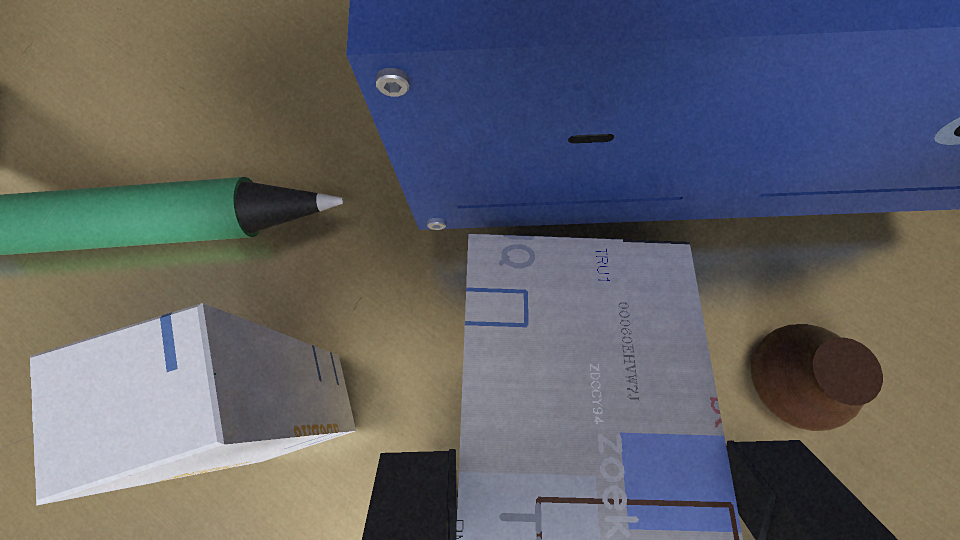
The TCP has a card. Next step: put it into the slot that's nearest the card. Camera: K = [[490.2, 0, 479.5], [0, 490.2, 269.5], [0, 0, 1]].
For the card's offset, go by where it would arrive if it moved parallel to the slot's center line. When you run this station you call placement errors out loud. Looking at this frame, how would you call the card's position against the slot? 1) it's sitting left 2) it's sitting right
2

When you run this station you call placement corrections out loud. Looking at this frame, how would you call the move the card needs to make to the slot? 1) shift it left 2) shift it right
1

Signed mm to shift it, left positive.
2 mm

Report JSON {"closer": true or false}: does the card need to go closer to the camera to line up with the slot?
{"closer": true}

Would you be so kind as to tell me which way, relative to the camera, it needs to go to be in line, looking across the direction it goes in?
Toward the camera

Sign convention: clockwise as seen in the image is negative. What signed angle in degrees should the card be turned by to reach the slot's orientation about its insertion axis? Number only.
3.6

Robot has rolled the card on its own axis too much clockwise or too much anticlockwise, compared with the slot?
clockwise

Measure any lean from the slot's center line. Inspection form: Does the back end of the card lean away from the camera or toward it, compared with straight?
The back end leans 9.2° toward the camera.

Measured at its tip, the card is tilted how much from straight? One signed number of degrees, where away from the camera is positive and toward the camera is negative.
+9.2°
